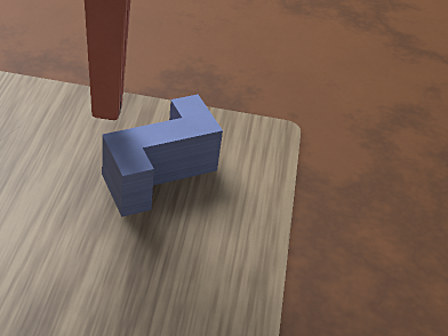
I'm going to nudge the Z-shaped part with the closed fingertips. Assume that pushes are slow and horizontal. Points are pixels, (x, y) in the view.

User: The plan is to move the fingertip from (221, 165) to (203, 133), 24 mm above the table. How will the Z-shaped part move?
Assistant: It slides, and turns counterclockwise by about 25° (seen from above).

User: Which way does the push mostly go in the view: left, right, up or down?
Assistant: up
